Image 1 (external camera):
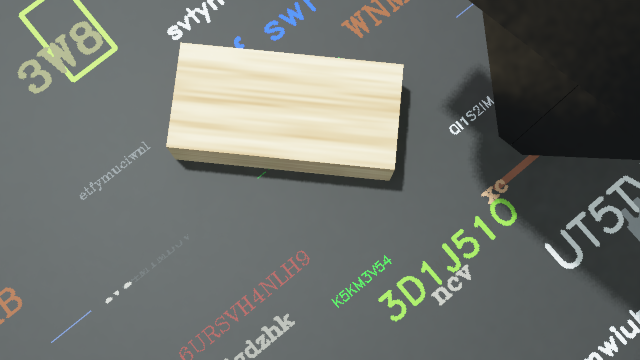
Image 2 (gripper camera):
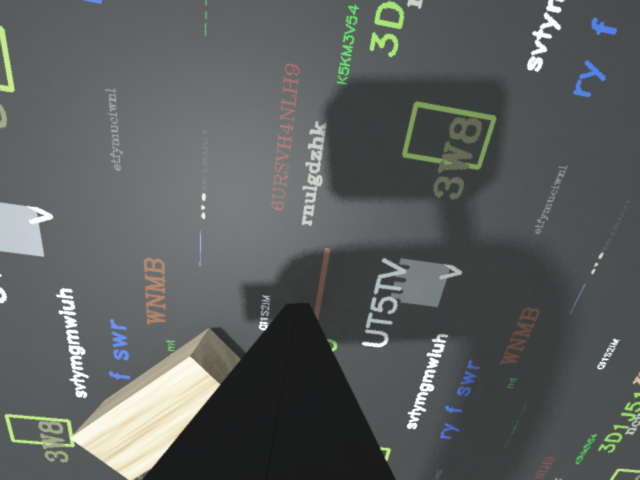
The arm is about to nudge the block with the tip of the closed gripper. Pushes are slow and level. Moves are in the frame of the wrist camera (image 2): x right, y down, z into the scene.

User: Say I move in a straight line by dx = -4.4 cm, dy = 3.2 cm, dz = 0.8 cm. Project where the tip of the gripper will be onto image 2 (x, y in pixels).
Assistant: [214, 370]

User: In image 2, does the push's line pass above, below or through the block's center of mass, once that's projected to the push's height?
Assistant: Through it

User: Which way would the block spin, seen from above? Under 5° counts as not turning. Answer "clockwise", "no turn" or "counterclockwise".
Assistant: no turn
